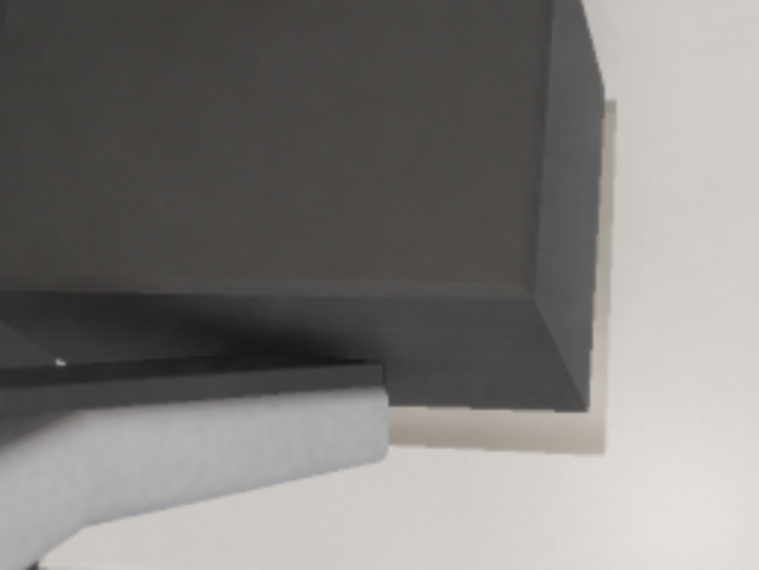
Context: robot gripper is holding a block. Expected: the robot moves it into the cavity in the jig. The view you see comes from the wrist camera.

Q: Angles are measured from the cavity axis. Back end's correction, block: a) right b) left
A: a

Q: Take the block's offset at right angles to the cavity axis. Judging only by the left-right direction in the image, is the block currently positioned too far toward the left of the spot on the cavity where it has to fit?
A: No

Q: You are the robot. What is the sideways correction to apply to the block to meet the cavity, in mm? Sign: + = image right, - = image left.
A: -1 mm

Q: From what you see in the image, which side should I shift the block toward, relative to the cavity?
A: The left

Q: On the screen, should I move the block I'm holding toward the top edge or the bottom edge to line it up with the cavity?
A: bottom

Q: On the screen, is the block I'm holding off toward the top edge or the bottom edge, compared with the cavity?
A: top

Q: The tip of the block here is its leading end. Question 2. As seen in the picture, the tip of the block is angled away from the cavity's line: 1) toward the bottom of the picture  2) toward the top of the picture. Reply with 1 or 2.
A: 1

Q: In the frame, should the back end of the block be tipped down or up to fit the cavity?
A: down

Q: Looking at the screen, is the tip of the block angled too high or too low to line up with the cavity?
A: Too low
